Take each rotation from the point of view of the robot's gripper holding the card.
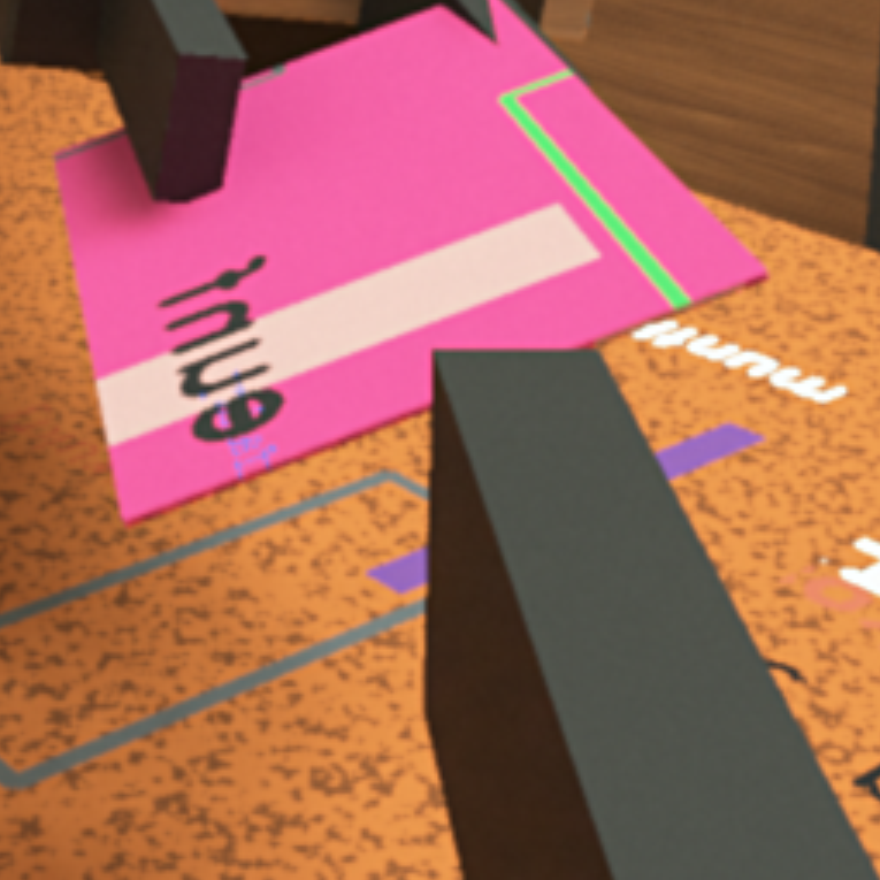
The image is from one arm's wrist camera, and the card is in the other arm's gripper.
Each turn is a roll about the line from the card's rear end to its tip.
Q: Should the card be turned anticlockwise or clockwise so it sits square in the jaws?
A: Anticlockwise
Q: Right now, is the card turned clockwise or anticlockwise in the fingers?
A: Clockwise
